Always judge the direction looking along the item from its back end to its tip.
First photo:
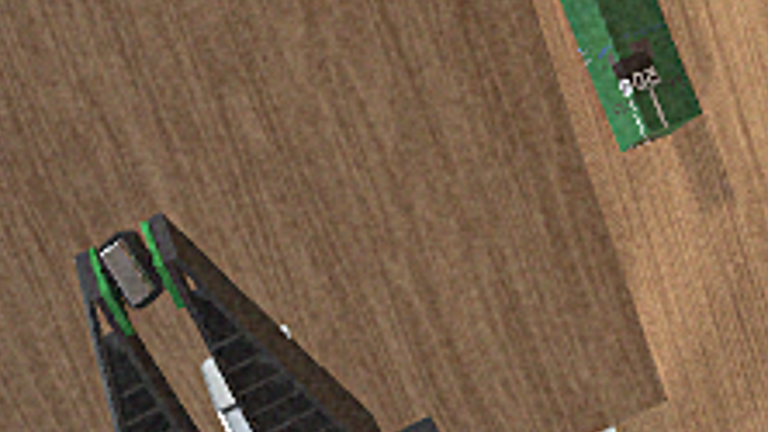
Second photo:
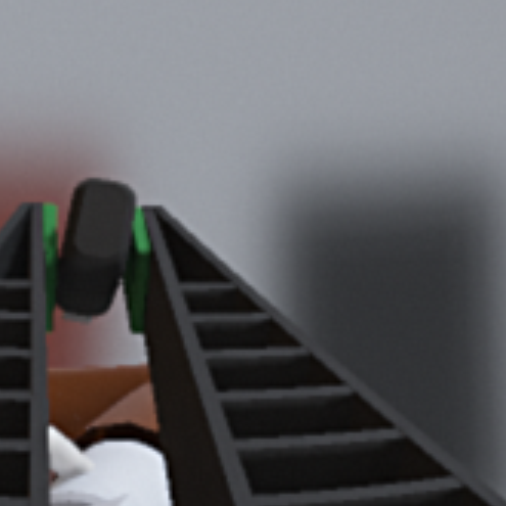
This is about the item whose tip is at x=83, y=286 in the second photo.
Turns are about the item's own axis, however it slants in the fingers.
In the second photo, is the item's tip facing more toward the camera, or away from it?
Away
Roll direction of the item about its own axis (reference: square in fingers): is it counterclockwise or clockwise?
Clockwise
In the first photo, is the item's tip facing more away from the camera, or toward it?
Toward
